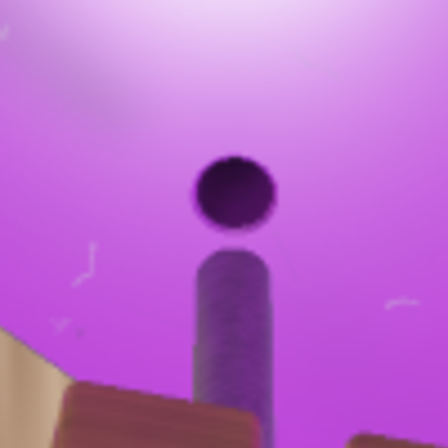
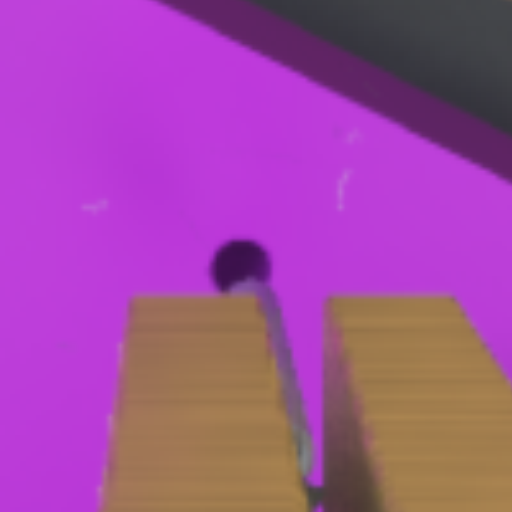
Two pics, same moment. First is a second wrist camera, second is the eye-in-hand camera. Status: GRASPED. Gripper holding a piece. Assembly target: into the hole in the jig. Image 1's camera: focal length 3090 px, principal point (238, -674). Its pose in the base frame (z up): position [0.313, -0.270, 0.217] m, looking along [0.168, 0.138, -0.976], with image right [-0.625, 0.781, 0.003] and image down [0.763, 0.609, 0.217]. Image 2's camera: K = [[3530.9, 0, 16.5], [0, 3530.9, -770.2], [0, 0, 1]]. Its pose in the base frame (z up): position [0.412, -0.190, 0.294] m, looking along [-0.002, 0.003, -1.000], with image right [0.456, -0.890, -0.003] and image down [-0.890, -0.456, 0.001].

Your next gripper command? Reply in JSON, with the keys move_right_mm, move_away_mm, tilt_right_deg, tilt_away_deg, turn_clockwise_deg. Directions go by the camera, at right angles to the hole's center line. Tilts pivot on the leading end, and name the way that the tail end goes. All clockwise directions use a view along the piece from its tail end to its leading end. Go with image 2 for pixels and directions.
{"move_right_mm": -0.1, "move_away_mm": 0.1, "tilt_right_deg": 0, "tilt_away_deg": 0, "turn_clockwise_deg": 0}
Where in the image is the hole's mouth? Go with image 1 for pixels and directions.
(234, 195)
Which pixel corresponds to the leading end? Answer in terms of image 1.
(233, 278)
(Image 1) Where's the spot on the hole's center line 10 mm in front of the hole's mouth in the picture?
(235, 315)
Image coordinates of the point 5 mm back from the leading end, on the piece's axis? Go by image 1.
(233, 342)
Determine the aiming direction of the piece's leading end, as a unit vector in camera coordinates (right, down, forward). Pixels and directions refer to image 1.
[0.00, -0.22, 0.98]
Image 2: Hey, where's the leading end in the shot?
(250, 306)
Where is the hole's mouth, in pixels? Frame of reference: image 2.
(242, 271)
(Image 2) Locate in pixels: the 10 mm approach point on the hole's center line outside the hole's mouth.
(253, 325)
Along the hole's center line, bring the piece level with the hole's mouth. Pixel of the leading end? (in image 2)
(242, 269)
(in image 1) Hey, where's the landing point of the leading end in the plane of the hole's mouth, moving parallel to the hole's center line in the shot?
(233, 196)
